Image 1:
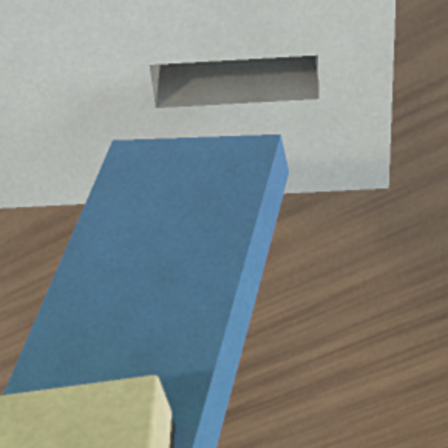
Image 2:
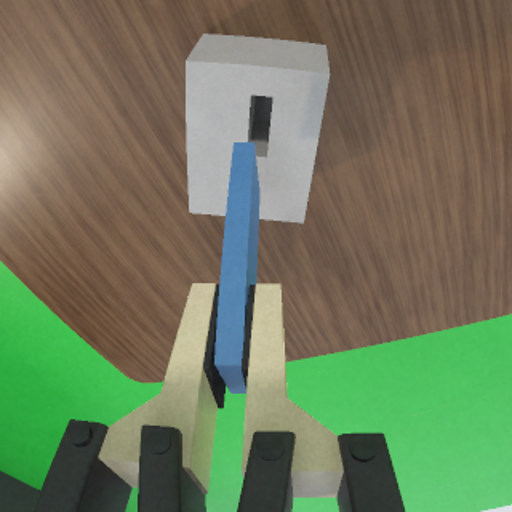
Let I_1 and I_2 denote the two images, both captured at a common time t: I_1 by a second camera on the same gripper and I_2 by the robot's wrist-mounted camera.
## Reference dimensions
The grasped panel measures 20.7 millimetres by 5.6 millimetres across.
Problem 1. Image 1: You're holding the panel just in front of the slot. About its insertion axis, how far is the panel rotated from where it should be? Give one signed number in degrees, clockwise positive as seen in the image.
-8°

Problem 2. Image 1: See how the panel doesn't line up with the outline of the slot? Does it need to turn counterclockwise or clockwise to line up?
clockwise

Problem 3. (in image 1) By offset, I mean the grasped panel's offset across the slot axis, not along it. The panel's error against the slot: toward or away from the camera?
Toward

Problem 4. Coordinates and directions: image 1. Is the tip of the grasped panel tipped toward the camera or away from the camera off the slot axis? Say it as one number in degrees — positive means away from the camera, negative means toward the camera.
-4

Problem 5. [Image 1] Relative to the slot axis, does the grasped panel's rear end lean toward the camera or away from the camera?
Away

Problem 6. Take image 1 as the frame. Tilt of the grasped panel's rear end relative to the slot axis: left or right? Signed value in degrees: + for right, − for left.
-11

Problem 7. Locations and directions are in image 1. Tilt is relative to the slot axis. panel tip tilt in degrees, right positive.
11

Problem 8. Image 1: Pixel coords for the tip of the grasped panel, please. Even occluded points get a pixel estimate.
(200, 155)

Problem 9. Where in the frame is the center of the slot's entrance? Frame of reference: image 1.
(235, 82)

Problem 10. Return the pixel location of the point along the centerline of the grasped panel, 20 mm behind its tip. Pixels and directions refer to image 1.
(158, 275)

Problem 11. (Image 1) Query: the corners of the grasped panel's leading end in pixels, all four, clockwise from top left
(112, 139), (281, 132), (289, 171), (126, 175)

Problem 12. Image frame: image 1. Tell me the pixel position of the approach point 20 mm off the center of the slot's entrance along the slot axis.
(234, 176)

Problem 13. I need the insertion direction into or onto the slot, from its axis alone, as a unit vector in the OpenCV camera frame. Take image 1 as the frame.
[0.00, -0.73, 0.68]

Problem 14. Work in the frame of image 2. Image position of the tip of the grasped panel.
(247, 168)

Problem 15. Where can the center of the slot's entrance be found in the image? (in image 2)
(259, 127)

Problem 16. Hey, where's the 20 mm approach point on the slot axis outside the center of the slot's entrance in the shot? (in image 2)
(253, 162)

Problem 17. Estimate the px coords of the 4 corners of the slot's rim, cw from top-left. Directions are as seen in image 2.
(250, 95), (273, 97), (266, 157), (246, 155)

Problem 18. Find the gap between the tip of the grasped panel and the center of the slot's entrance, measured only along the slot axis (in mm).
18

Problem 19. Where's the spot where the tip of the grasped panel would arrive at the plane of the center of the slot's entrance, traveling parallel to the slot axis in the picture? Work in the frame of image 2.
(253, 137)

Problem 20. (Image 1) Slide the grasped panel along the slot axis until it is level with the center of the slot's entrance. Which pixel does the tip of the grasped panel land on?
(204, 73)

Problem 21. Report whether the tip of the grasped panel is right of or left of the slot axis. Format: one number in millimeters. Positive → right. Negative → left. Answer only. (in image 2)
-1

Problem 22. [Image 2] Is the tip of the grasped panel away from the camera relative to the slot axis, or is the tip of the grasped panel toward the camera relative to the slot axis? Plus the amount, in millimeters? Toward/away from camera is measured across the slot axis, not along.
4 mm away
